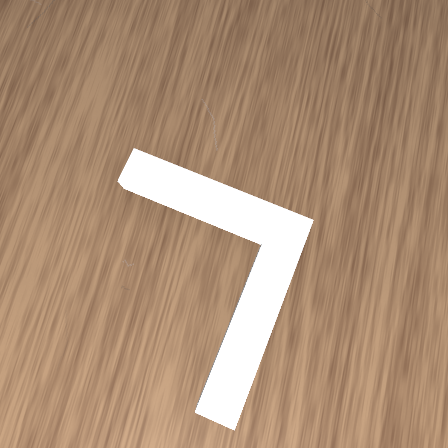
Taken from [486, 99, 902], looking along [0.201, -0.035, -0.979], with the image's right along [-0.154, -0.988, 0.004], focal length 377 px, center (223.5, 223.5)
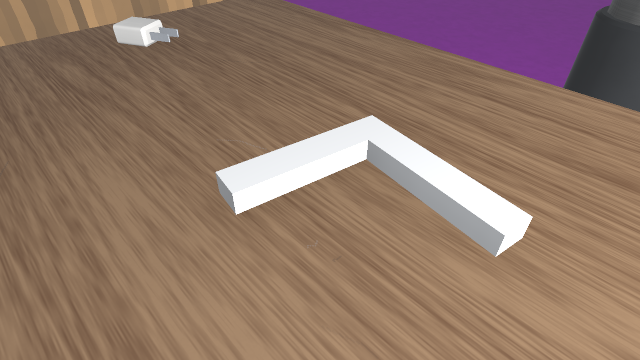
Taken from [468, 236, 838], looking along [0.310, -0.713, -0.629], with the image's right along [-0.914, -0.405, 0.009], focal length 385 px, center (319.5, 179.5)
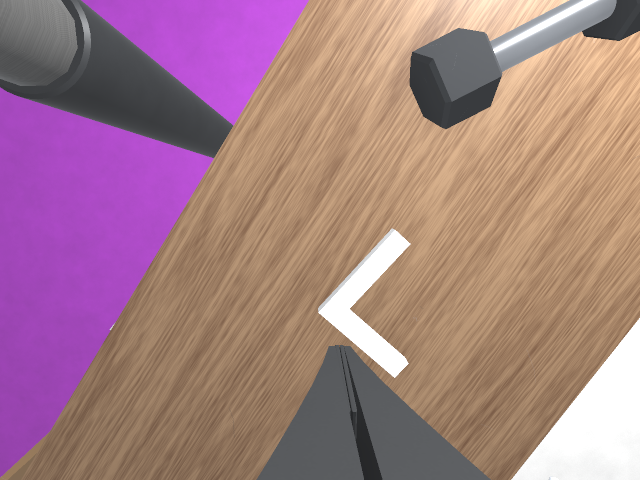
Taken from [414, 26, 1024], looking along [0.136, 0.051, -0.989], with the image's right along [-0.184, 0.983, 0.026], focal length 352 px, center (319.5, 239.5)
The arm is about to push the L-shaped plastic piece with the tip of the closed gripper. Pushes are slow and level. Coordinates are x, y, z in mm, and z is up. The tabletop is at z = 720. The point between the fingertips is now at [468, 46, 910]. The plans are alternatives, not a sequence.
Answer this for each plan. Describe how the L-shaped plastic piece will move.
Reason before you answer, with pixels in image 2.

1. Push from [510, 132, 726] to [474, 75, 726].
Center of mass: [367, 170]
Path: [326, 222] to [439, 166]
Looking along the push, its line passes 17 mm right of the center of mass.
Pushing on the right turns it counterclockwise.
Answer: It slides, and turns counterclockwise by about 20° (seen from above).

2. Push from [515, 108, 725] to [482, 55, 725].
Center of mass: [367, 170]
Path: [336, 185] to [431, 143]
The line of the push goes through the center of mass.
That leaves almost no lever to turn it.
Answer: It slides along with almost no turn.

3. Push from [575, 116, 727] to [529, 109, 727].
Center of mass: [367, 170]
Path: [215, 158] to [307, 174]
Looking along the push, its line passes 13 mm right of the center of mass.
Pushing on the right turns it counterclockwise.
Answer: It slides, and turns counterclockwise by about 20° (seen from above).

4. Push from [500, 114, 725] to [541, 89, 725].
Center of mass: [367, 170]
Path: [363, 202] to [303, 150]
Looking along the push, its line passes 16 mm left of the center of mass.
Pushing on the left turns it clockwise.
Answer: It slides, and turns clockwise by about 15° (seen from above).

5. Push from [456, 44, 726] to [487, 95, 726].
Center of mass: [367, 170]
Path: [485, 143] to [403, 183]
Looking along the push, its line passes 17 mm left of the center of mass.
Pushing on the left turns it clockwise.
Answer: It slides, and turns clockwise by about 15° (seen from above).

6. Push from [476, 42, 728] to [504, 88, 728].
Center of mass: [367, 170]
Path: [448, 130] to [374, 162]
Looking along the push, its line passes 1 mm right of the center of mass.
That leaves almost no lever to turn it.
Answer: It slides along with almost no turn.

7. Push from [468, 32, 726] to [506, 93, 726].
Center of mass: [367, 170]
Path: [464, 126] to [365, 170]
The line of the push goes through the center of mass.
That leaves almost no lever to turn it.
Answer: It slides along with almost no turn.

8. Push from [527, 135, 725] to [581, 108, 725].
Center of mass: [367, 170]
Path: [285, 214] to [216, 150]
Looking along the push, its line passes 48 mm left of the center of mass.
Pushing on the left turns it clockwise.
Answer: It slides, and turns clockwise by about 35° (seen from above).
